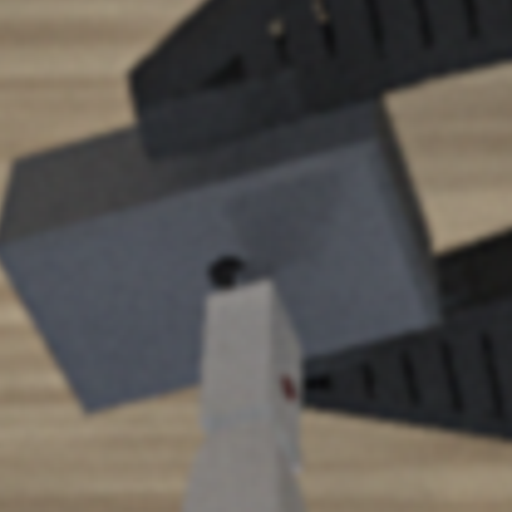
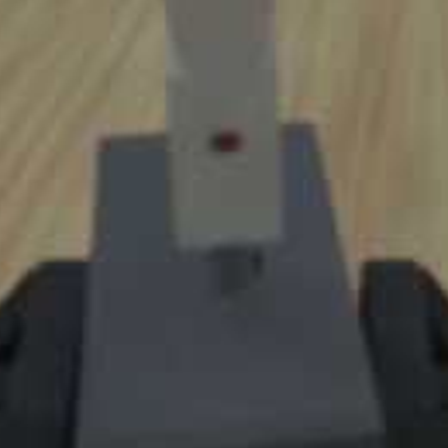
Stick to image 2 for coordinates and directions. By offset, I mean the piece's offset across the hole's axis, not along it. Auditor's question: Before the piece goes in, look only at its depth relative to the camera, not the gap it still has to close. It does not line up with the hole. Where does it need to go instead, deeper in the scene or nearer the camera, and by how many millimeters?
Deeper in the scene, 2.3 mm
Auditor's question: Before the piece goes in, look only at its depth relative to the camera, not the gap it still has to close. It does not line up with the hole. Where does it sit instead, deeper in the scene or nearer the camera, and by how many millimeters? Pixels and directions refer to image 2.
Nearer the camera, 2.3 mm
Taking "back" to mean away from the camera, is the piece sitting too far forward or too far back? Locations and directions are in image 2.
too far forward
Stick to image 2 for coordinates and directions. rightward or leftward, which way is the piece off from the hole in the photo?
leftward
